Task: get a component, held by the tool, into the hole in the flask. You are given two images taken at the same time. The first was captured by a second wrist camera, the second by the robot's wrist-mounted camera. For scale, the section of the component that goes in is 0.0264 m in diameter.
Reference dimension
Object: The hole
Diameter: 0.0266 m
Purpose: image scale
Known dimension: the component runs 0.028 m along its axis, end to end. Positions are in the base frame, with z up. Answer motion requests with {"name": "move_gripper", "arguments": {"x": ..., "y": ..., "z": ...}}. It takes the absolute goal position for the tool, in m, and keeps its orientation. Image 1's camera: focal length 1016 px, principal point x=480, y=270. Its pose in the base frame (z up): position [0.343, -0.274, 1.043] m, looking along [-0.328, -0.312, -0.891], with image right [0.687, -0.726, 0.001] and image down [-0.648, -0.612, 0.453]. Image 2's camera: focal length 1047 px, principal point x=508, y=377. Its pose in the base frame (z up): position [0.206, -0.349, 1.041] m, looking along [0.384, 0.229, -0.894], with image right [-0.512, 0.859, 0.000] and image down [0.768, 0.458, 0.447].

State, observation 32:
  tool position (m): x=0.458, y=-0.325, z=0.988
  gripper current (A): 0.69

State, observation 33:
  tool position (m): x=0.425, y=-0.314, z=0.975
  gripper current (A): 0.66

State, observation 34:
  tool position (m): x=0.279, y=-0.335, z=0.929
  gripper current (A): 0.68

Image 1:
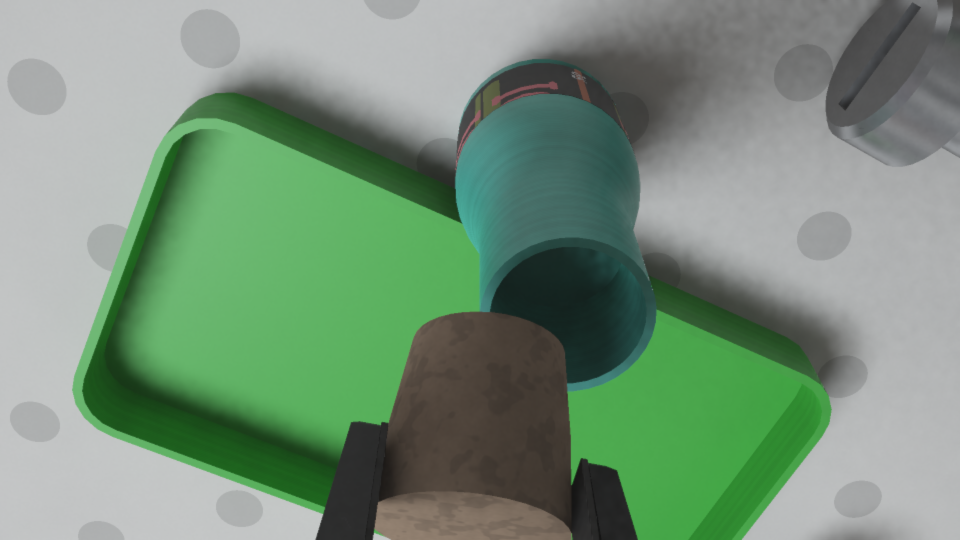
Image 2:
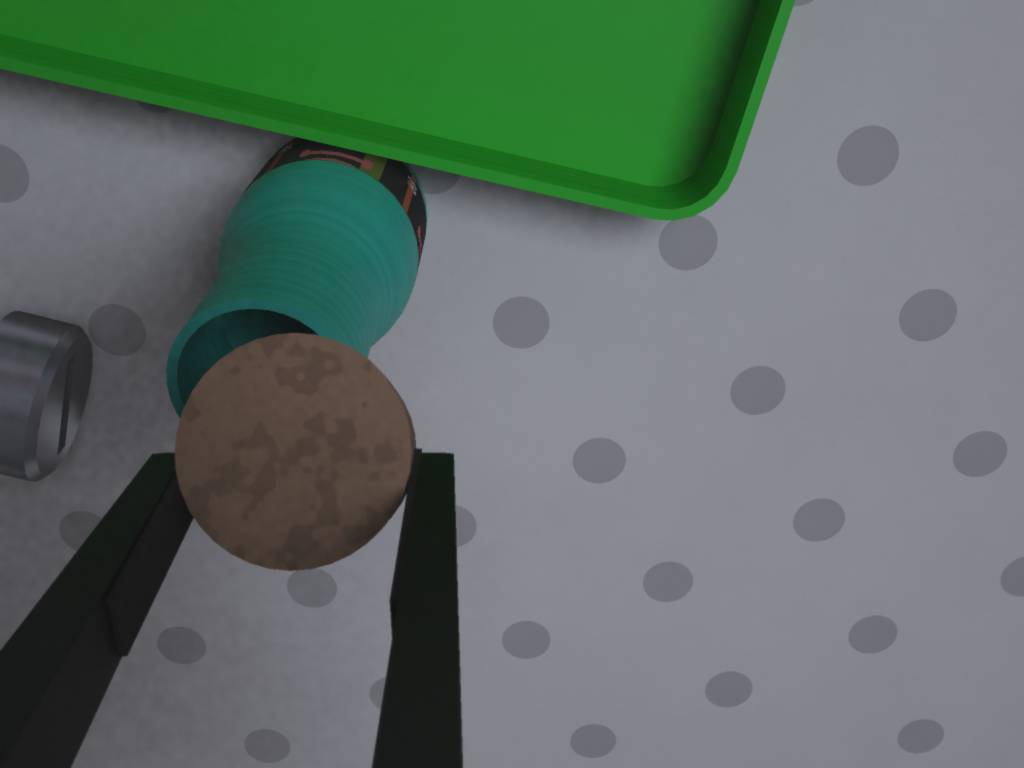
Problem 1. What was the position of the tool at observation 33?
x=0.425, y=-0.314, z=0.975
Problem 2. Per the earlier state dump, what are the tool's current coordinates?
x=0.279, y=-0.335, z=0.929
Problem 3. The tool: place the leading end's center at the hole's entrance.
{"name": "move_gripper", "arguments": {"x": 0.285, "y": -0.348, "z": 0.911}}
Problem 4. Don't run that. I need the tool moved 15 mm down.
{"name": "move_gripper", "arguments": {"x": 0.279, "y": -0.335, "z": 0.914}}
